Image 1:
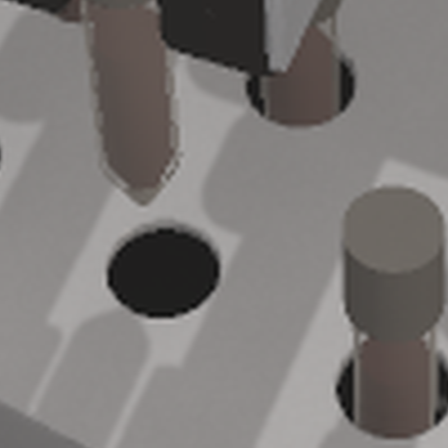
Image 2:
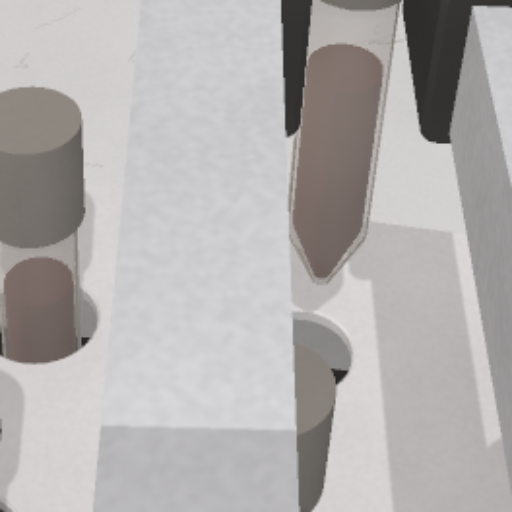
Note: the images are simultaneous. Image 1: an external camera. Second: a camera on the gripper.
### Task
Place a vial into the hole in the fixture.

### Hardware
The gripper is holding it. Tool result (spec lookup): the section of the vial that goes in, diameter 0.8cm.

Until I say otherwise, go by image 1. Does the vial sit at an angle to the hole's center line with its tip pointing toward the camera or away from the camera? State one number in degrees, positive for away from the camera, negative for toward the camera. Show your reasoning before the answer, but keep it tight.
If it were straight, the vial would be seen about 35° from end-on
It's seen about 35° from end-on
Its tail end leans 35 - 35 = 0°
=> 0
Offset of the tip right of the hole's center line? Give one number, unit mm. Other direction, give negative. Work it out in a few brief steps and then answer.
Tip at [143, 197], hole at [162, 267]
Gap along the axis ≈ 11.5 mm
Pushed straight in, it lands at [150, 262]
Its miss has a component of 12.2 px left
Scale that way ≈ 9.84 px/mm
Offset = 12.2 / 9.84 = 1.2 mm
=> -1.2
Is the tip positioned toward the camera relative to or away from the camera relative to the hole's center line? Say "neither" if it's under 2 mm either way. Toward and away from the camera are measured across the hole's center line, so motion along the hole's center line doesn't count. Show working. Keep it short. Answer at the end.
Image 1: tip at [143, 197], hole at [162, 267]
Image 2: tip at [320, 277], hole at [298, 351]
Let g be the gap along the axis, d the offset away from image 1's camera, and s the offset to the right in image 1
s ≈ -1.2 mm
In image 1 it looks 7.0 mm out along the axis: 0.55 g + 0.83 d = 7.0
In image 2 it looks 7.4 mm out along the axis: 0.64 g - 0.63 d - 0.43 s = 7.4
Solving: g = 11.5 mm, d = 0.8 mm
=> neither
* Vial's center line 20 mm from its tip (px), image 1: [131, 78]
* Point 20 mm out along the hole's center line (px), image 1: [152, 154]
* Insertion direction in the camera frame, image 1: [0.06, 0.66, 0.75]
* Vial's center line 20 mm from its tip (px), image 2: [338, 128]
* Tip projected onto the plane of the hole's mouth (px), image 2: [312, 352]
